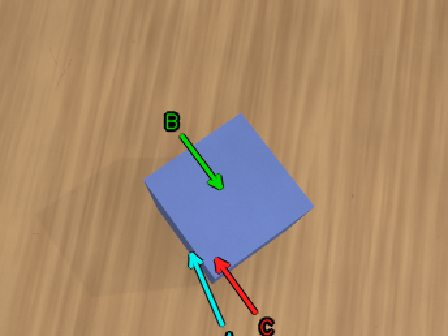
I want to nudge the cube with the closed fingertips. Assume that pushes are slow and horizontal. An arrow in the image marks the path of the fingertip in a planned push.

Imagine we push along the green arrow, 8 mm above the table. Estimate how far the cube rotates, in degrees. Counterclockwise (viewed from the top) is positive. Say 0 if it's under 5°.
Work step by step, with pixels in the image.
The push goes from (182, 136) to (220, 187).
In the image, it goes mostly down.
The center of mass is at (225, 207). Projected to the push's height, it's at (223, 215).
The push's line passes right of the center of mass.
Pushing down, right of the center of mass, turns it clockwise.
Answer: -21
